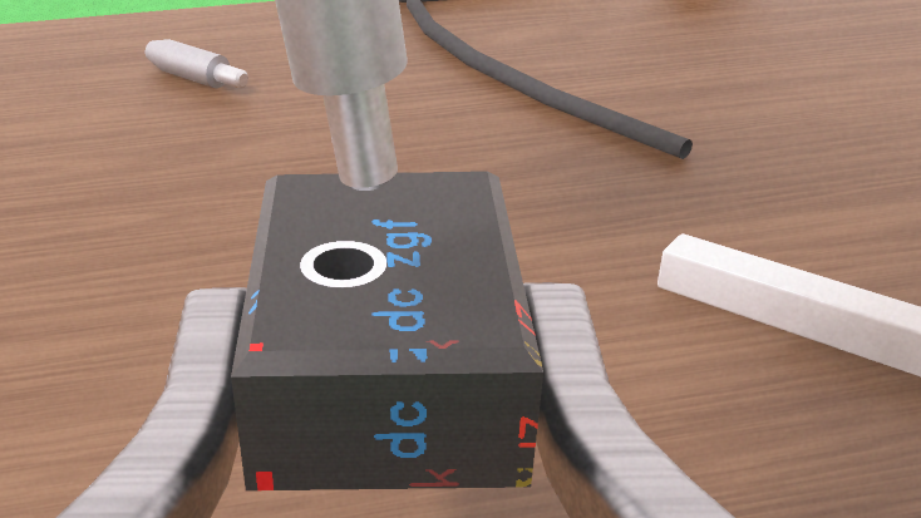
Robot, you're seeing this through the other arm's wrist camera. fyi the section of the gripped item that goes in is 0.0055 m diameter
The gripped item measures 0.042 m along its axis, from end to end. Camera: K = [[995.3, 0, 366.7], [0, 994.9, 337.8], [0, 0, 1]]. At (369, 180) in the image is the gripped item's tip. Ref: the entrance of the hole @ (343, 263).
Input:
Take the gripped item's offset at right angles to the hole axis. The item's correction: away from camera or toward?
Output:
Away from the camera.
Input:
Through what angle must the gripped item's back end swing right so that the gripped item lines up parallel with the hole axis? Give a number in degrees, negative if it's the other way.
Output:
8
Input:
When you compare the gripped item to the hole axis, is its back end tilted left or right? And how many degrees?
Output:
left, 8°
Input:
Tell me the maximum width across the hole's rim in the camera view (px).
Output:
61 px
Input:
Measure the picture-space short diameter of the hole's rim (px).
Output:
32 px
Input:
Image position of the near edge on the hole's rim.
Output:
(343, 280)
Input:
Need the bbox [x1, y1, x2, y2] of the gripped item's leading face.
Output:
[349, 169, 390, 190]
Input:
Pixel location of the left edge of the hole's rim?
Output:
(312, 264)
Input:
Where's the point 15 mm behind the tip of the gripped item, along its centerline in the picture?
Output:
(341, 24)
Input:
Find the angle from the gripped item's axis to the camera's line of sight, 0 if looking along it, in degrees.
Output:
61°
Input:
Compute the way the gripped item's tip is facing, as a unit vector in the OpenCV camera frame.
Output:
[0.16, 0.77, 0.61]
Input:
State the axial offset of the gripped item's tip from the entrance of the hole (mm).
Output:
10.9 mm
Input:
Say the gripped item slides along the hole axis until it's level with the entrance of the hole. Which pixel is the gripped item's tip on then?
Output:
(371, 278)
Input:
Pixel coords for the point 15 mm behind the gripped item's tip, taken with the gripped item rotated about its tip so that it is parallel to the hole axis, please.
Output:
(366, 20)
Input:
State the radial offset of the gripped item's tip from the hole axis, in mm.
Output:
4.0 mm
